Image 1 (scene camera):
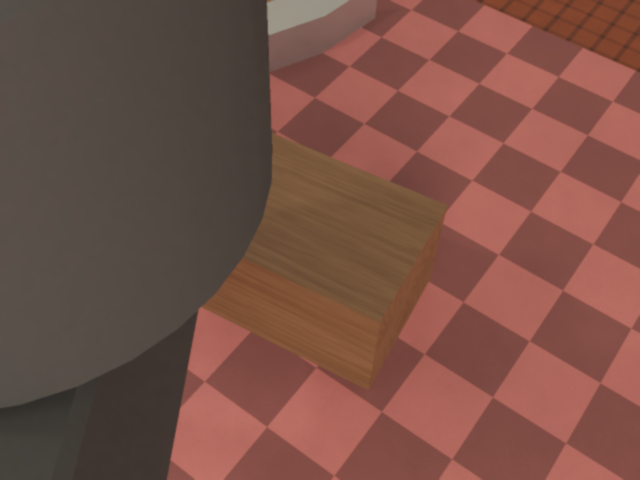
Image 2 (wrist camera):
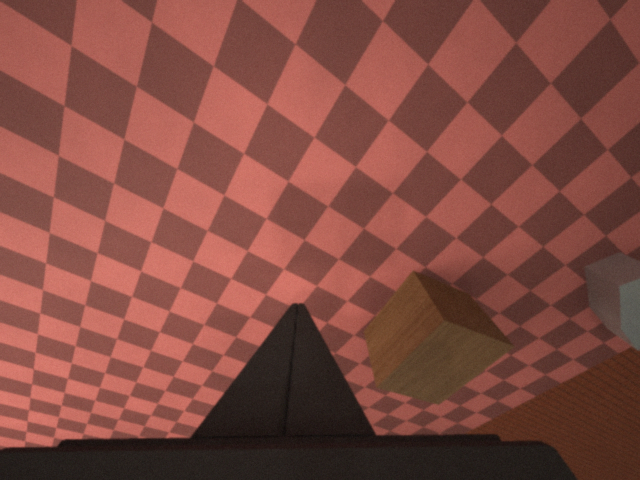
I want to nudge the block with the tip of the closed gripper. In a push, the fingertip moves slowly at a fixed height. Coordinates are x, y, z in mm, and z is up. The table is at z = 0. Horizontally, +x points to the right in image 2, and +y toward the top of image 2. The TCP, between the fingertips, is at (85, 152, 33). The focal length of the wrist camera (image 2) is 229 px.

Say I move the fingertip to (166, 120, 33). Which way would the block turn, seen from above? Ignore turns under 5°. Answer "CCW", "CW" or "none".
CW

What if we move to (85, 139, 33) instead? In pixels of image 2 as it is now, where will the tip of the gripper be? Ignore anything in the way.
(299, 323)

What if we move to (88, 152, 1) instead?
(306, 272)
